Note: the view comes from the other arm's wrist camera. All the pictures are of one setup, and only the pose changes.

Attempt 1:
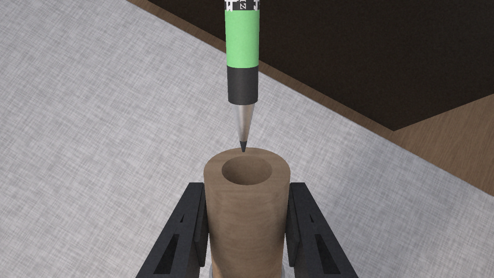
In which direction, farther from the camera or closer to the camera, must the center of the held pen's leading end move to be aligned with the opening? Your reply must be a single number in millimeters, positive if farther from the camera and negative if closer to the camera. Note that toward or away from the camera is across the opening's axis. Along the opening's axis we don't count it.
-1.6
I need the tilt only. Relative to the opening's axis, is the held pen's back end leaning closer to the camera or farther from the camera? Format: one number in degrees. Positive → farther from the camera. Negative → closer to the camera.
0
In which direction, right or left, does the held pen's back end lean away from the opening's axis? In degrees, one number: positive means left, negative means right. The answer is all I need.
0

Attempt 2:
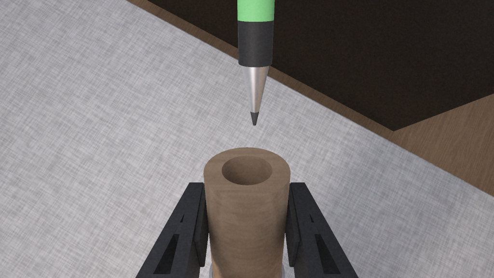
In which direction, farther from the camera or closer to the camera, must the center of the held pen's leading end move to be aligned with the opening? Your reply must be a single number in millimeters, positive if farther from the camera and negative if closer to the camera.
+1.8
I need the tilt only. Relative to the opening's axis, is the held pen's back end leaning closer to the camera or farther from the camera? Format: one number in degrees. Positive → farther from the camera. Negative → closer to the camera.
0
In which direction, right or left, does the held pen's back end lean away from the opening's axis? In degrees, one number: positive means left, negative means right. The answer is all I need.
0
